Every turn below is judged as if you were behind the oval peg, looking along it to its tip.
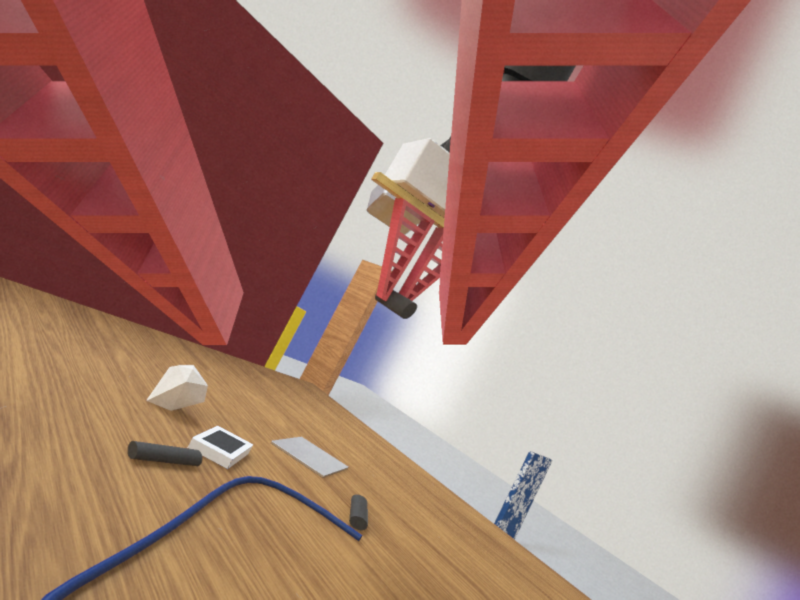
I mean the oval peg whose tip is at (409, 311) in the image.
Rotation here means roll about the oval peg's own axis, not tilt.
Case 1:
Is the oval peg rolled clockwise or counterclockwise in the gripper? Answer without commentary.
counterclockwise
